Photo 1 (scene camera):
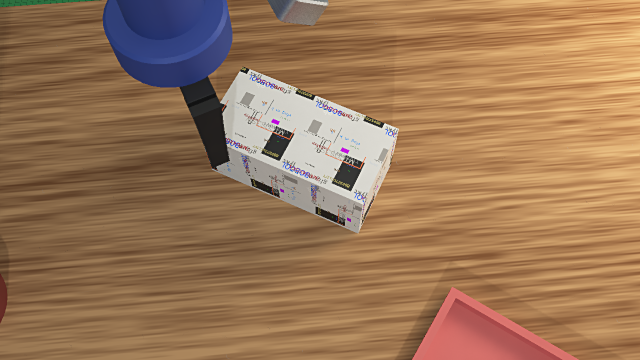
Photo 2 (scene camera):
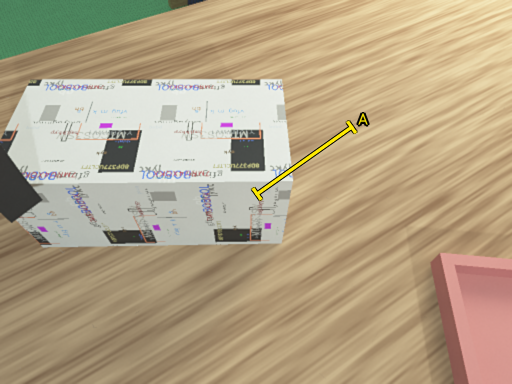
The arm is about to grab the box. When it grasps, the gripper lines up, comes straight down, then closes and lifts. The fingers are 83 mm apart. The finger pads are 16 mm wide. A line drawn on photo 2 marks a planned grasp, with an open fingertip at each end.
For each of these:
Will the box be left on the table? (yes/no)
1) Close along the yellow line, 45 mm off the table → yes
